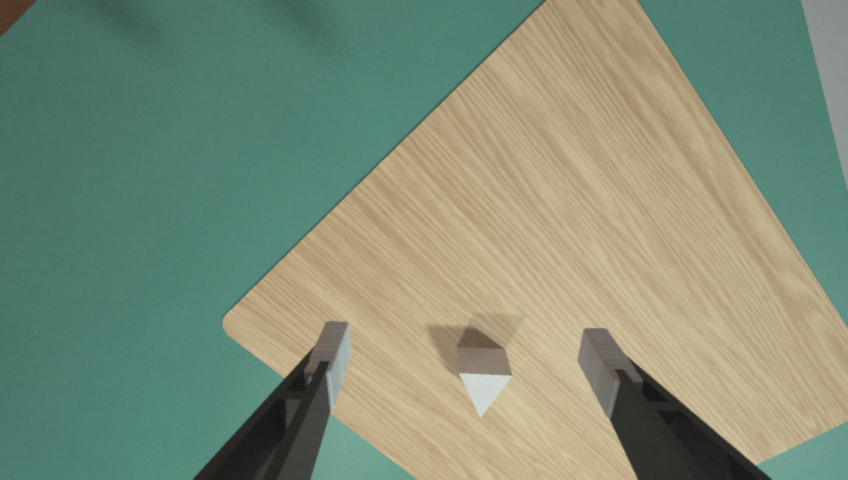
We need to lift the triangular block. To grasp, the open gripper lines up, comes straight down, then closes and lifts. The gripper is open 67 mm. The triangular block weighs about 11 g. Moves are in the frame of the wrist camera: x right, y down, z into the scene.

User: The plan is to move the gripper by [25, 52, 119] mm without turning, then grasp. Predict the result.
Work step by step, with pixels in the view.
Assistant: Open fingertips: [428, 372] and [539, 375]
Their height above the table: 16 mm
Way in: clear.
The fingers overlap it by 9 mm from their tips.
Width at the pads: 28 mm
Once gripped, the pads press on it about 25° from head-on.
Weight: about 11 g
Center of mass: [481, 375], 4 mm horizontally from the middle of where it's gripped
The pads can hold that.
Answer: It's held firmly, and lifts cleanly.

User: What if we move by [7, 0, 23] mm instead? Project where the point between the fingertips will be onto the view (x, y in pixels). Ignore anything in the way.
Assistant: [476, 324]

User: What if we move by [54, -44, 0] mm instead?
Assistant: [649, 191]

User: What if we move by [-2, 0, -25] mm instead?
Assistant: [465, 371]

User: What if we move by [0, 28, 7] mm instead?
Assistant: [462, 425]

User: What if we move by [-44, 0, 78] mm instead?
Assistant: [359, 299]

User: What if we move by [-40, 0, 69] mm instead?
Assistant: [365, 302]

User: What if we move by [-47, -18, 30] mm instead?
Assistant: [330, 270]

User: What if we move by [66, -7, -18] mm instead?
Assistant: [739, 335]
